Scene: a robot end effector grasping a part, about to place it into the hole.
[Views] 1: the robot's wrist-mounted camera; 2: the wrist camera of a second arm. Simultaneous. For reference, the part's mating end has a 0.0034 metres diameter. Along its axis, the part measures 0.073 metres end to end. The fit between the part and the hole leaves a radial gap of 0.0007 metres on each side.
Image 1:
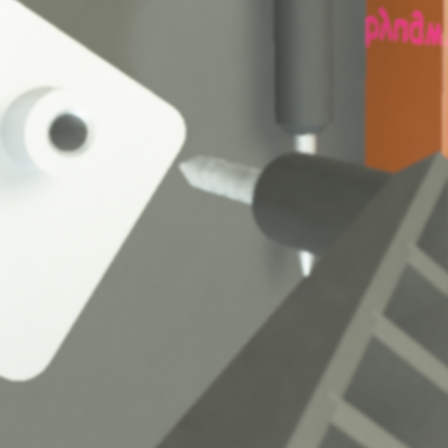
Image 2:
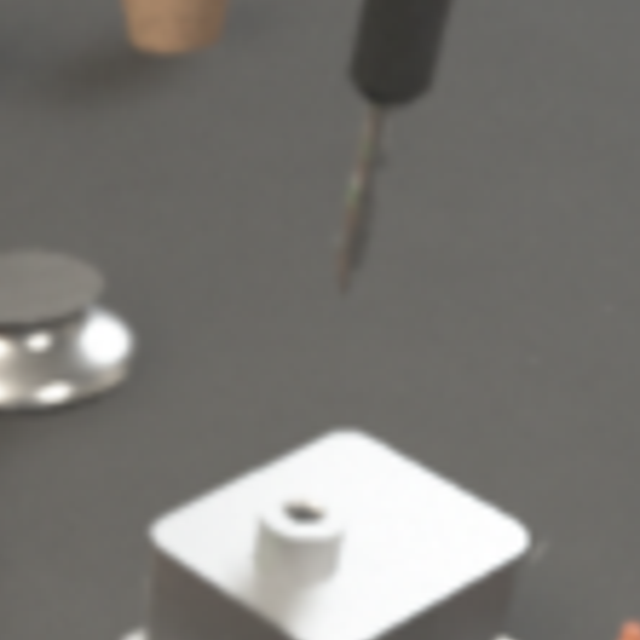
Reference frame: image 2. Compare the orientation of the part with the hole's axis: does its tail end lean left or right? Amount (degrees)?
Right, 3.1°
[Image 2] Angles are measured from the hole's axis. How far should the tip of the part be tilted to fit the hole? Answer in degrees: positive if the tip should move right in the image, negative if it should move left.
+3.1°
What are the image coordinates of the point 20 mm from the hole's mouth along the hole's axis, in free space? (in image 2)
(325, 374)
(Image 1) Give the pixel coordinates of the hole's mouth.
(71, 132)
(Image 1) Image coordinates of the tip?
(181, 165)
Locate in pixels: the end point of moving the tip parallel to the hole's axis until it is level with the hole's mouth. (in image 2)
(308, 502)
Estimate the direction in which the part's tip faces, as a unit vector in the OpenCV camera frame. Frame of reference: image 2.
[-0.07, 0.81, 0.59]
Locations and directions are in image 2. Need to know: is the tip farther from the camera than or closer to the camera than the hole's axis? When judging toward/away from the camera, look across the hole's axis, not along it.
Farther
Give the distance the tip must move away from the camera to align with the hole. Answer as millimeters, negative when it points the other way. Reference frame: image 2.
-2.0
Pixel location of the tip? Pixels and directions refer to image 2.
(341, 294)
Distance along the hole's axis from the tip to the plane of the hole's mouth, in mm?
29.7 mm
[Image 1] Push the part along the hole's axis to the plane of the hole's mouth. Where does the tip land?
(69, 149)
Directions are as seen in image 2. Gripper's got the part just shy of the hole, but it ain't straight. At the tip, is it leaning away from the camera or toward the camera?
Toward
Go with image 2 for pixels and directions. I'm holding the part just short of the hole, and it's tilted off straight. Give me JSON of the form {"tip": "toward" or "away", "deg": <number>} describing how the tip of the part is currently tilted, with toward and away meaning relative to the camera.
{"tip": "toward", "deg": 2.8}
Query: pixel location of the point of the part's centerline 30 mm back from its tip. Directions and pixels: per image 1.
(316, 204)
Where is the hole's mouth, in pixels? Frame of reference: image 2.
(303, 510)
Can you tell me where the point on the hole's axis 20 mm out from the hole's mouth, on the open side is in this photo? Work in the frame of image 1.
(144, 141)
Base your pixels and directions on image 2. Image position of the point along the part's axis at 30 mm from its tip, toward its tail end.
(397, 44)
